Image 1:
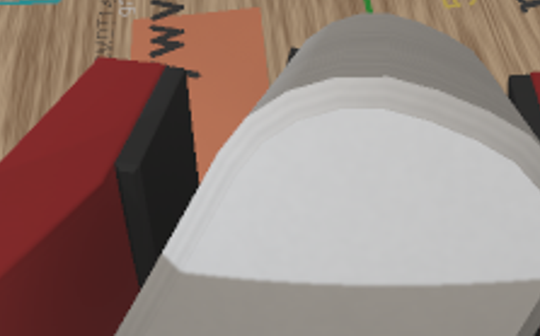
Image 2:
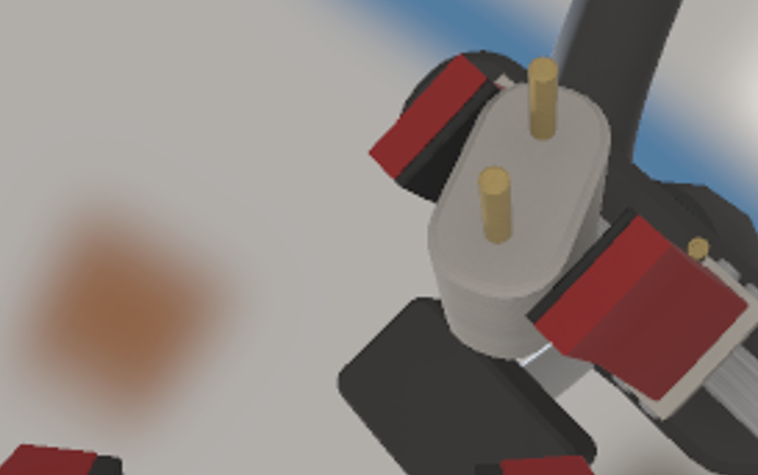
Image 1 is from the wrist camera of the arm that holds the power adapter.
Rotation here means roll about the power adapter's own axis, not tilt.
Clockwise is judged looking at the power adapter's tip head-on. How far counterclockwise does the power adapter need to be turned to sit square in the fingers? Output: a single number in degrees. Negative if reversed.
-26
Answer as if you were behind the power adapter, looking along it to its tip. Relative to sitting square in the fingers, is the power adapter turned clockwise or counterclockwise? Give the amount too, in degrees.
clockwise, 26°
